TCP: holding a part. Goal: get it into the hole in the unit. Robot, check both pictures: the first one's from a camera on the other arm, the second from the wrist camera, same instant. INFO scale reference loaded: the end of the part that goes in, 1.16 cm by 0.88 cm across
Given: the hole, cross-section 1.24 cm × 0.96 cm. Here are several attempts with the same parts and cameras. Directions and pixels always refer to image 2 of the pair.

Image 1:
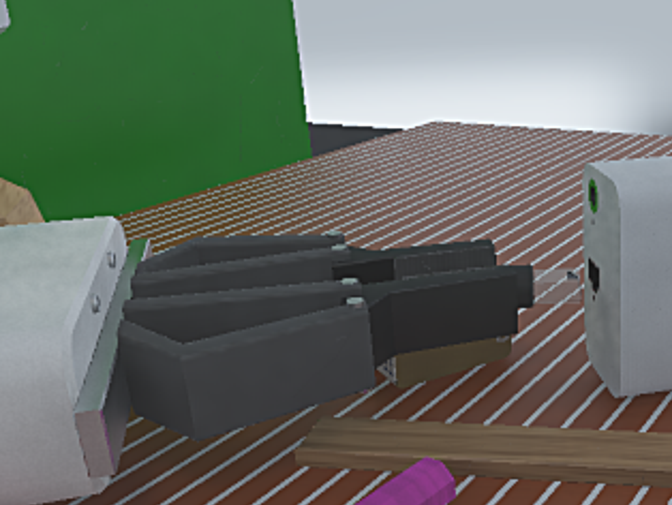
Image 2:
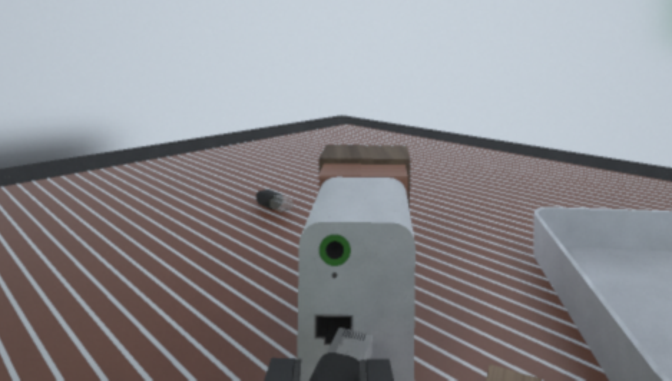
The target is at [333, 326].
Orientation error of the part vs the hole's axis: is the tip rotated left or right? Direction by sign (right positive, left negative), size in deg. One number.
13

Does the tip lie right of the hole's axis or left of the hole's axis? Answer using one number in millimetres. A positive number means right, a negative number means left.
7.9

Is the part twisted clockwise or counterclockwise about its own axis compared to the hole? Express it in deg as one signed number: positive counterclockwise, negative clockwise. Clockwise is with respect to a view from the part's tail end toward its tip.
-2
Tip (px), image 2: [355, 340]
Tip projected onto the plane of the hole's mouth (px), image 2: [356, 326]

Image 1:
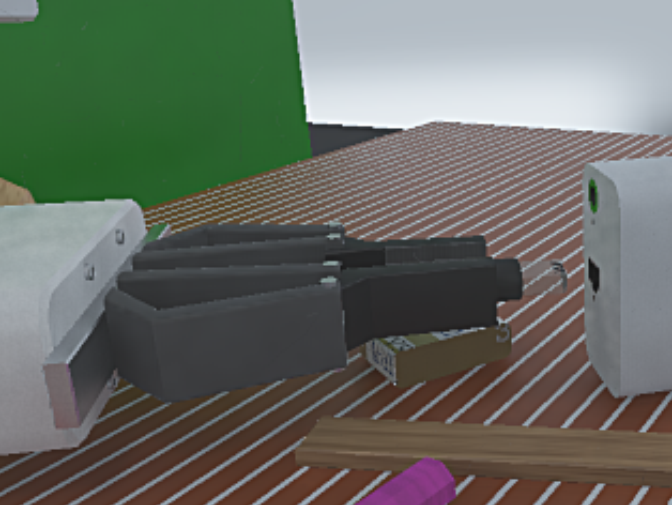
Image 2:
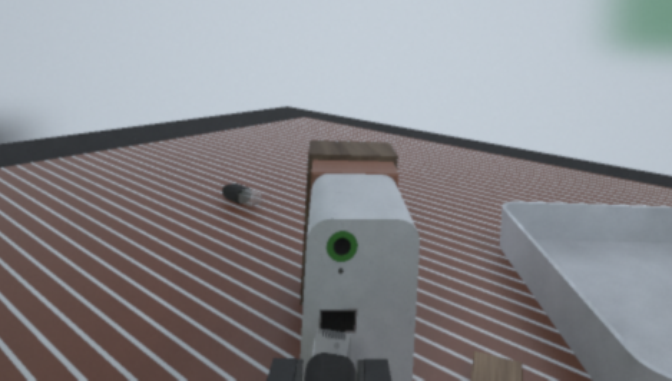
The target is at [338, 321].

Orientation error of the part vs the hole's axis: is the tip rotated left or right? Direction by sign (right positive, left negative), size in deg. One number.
3

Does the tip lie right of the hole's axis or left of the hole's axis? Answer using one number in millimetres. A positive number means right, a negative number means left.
-2.3

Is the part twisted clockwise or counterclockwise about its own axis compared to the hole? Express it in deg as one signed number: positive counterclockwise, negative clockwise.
-8
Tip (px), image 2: [331, 340]
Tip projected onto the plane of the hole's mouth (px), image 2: [331, 321]

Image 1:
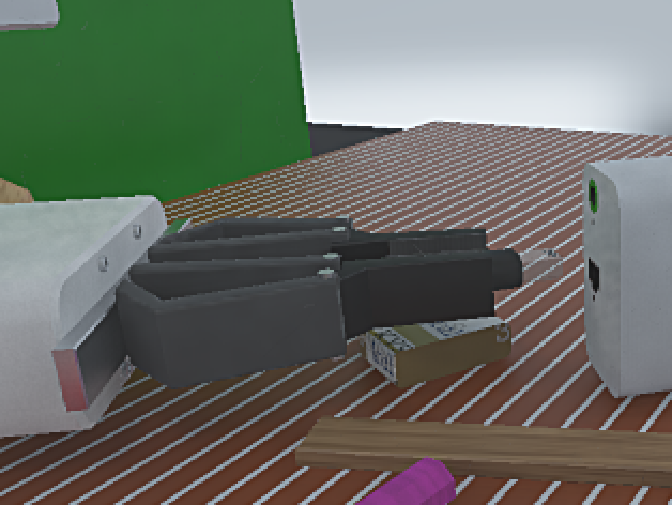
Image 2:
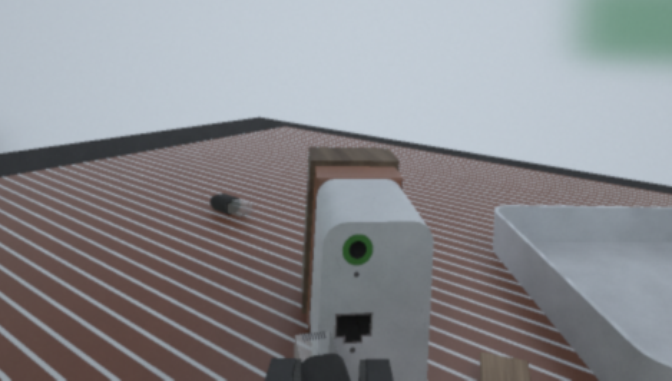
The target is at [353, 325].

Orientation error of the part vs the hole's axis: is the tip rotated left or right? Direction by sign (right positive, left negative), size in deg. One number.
-8

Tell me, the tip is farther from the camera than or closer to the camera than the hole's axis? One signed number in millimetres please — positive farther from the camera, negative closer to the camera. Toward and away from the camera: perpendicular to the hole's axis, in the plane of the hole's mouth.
-3.1

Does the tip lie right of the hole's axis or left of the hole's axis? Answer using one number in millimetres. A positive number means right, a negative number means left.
-14.8

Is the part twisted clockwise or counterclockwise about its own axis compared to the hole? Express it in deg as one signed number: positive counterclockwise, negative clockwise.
0
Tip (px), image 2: [312, 342]
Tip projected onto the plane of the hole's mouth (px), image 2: [311, 326]

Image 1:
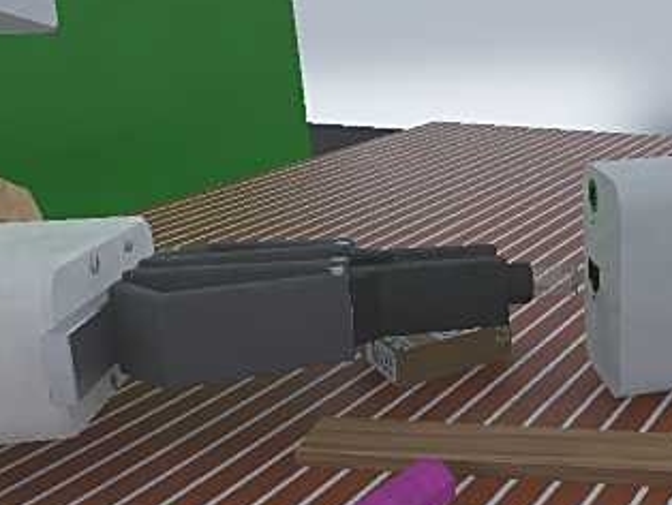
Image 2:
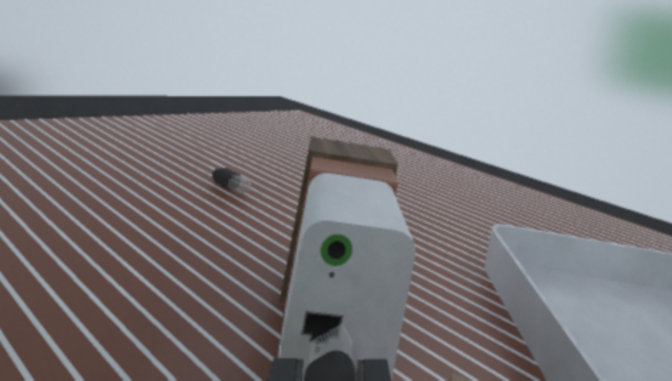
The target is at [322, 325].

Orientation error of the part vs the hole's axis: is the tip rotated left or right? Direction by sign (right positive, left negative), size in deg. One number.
2

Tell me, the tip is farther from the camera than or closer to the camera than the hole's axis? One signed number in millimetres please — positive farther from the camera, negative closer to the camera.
0.5

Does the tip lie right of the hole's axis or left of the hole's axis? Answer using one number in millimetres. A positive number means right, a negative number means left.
3.4

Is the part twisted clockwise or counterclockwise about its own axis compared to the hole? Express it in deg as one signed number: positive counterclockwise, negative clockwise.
38
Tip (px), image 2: [331, 340]
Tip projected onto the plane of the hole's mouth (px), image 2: [331, 325]

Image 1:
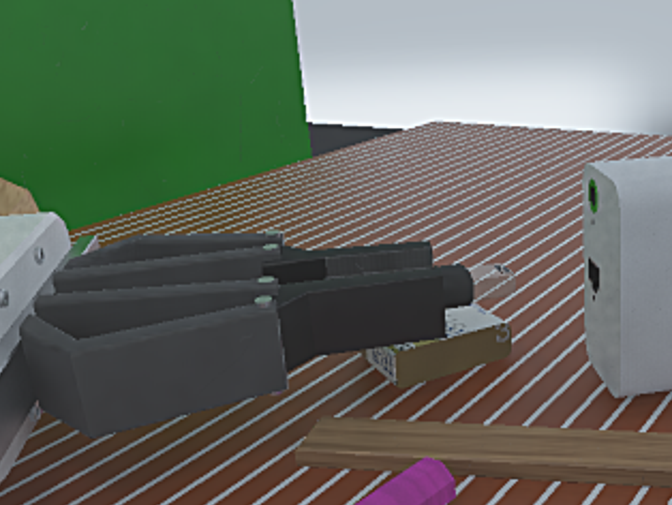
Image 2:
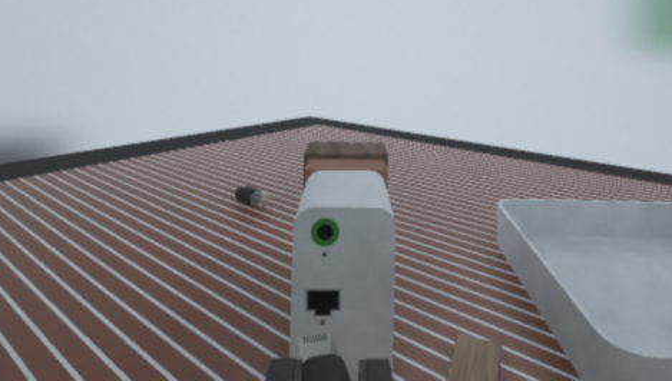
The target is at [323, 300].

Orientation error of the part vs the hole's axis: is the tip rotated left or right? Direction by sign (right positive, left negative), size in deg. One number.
-13

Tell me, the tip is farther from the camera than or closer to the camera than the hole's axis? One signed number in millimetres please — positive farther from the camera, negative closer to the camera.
-1.2

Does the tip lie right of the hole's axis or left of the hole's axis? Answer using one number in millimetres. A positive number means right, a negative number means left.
-1.8

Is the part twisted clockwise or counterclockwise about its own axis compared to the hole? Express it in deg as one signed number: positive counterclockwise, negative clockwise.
-2
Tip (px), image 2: [313, 344]
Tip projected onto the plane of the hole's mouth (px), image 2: [319, 296]
